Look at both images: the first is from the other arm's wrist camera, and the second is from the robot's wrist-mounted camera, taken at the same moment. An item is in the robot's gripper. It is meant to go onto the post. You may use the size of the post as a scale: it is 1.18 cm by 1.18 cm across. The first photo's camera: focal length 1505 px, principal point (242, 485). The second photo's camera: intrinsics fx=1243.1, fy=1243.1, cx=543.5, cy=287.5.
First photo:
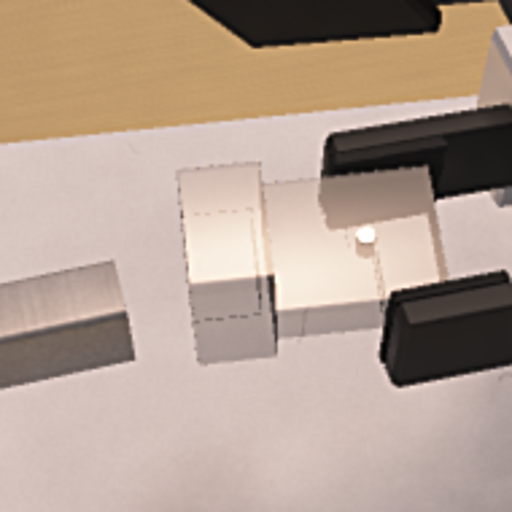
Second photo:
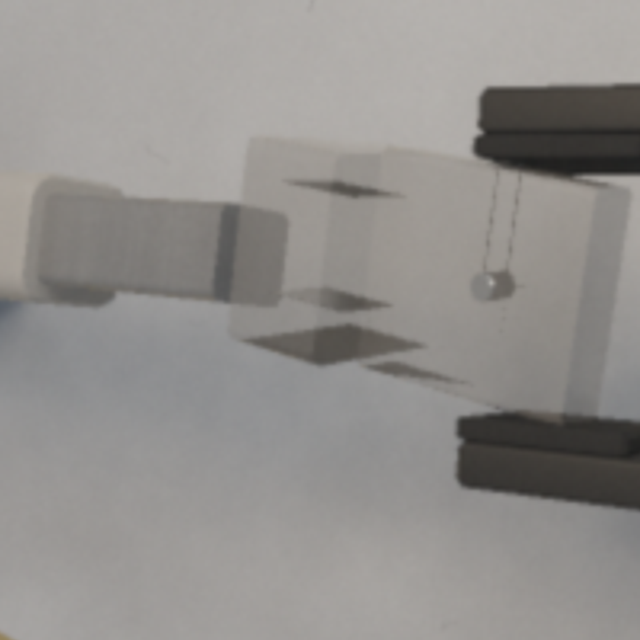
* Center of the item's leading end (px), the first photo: (187, 269)
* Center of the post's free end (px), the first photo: (124, 310)
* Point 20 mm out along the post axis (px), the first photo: (252, 282)
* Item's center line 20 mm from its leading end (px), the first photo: (318, 255)
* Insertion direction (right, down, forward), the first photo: [-0.97, 0.22, -0.09]
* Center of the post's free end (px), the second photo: (252, 256)
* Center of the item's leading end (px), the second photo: (306, 235)
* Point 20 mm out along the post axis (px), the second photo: (385, 267)
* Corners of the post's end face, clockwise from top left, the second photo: (222, 200), (290, 214), (279, 308), (210, 301)
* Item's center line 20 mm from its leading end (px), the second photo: (447, 270)
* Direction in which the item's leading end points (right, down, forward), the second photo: [-0.84, -0.21, 0.49]
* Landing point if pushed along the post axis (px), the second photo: (237, 231)
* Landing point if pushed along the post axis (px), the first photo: (119, 284)
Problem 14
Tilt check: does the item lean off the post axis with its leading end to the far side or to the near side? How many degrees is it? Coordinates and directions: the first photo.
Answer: Far side, 5 degrees
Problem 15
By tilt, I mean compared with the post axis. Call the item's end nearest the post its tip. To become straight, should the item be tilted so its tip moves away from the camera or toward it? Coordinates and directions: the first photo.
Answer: It should be tilted so its tip moves toward the camera.
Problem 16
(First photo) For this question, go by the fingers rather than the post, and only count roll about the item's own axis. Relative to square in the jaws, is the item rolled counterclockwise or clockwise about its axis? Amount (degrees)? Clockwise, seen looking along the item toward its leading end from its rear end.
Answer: Counterclockwise, 7 degrees
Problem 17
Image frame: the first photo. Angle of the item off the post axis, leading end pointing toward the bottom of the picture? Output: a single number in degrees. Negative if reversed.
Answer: -6
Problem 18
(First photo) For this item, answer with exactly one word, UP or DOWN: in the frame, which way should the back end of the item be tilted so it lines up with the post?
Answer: UP
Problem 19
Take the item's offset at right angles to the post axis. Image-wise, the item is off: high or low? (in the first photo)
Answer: High
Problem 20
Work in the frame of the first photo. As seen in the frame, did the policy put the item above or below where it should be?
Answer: Above
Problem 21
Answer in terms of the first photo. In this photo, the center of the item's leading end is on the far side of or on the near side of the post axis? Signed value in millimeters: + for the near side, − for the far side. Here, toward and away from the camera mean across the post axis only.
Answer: 0.4
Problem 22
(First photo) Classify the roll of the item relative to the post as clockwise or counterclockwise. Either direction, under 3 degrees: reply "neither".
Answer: Counterclockwise
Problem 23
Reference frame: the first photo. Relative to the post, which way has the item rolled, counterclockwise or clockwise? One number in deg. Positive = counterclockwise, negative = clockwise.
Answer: 9
